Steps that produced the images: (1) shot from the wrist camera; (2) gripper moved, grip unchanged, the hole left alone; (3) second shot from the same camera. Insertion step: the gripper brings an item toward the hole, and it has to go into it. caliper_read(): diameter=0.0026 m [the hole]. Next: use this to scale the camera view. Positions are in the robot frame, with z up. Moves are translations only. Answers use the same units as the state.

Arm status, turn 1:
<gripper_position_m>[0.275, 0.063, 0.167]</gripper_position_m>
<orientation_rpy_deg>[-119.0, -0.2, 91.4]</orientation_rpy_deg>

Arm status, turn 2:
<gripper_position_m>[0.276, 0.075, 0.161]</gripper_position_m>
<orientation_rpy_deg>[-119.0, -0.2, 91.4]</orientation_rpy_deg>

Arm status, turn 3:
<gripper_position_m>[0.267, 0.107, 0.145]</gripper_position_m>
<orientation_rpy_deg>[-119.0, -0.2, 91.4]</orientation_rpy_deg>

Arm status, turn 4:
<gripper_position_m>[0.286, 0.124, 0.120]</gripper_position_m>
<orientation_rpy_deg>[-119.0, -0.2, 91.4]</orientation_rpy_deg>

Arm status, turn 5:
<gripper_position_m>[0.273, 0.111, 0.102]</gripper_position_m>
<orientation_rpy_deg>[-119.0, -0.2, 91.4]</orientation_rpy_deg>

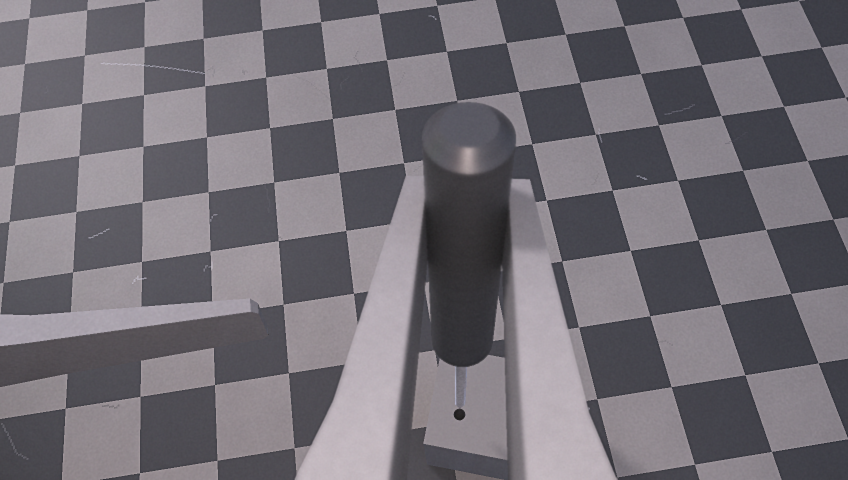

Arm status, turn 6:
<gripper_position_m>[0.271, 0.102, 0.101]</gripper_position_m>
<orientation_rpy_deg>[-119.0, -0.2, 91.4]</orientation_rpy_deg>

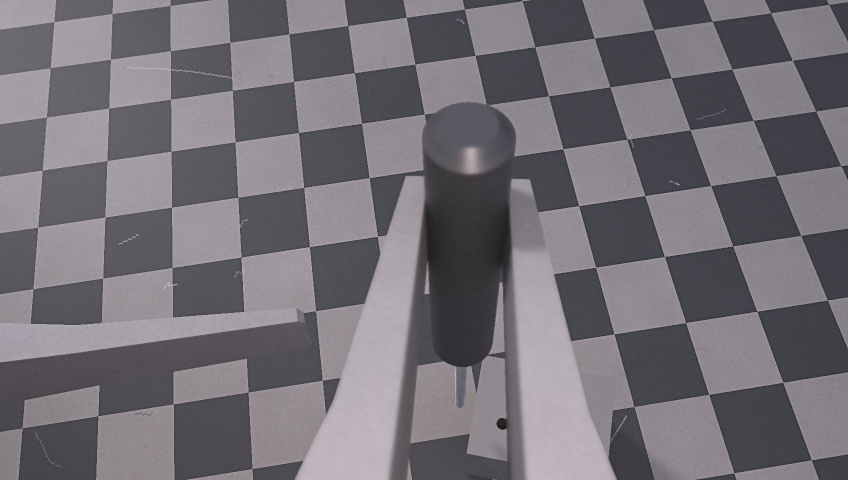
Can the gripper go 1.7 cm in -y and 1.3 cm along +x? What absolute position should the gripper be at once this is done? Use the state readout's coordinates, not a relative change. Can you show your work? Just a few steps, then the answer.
Now at [0.271, 0.102, 0.101]
Move by [0.013, -0.017, 0.000]
x: 0.271 + 0.013 = 0.284
y: 0.102 - 0.017 = 0.085
z: 0.101 + 0.000 = 0.101
So: [0.284, 0.085, 0.101]
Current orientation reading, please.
[-119.0, -0.2, 91.4]
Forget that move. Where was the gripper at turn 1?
[0.275, 0.063, 0.167]
